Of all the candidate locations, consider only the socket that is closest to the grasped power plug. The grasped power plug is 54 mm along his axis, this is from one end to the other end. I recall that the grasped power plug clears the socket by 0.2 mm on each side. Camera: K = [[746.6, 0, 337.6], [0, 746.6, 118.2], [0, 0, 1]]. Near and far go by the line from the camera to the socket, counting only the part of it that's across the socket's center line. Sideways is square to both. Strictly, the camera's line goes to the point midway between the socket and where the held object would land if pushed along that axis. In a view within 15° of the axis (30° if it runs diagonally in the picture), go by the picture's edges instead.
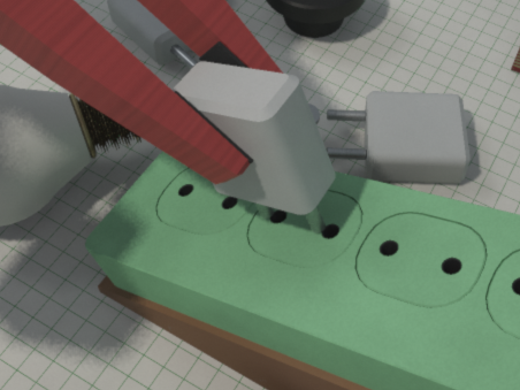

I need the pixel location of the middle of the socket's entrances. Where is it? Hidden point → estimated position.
x=303, y=223
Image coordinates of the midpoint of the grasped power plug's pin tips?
x=292, y=220
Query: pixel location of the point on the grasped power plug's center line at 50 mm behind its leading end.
x=234, y=97
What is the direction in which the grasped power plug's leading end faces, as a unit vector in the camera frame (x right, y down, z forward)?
[0.26, 0.73, 0.63]
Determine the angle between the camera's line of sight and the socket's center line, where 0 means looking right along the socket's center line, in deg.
44 deg
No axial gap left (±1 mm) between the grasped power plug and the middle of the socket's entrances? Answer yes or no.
Yes
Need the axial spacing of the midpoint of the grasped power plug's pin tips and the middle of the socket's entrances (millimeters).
0 mm
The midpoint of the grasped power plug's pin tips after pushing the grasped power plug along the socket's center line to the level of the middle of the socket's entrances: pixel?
x=293, y=221
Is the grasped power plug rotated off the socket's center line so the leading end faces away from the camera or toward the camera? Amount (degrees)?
Toward, 1 deg
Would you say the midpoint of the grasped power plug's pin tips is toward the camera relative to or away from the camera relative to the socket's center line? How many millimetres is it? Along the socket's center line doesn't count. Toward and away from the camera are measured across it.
Away, 3 mm
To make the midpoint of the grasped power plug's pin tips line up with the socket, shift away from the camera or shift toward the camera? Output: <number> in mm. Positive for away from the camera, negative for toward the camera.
-3
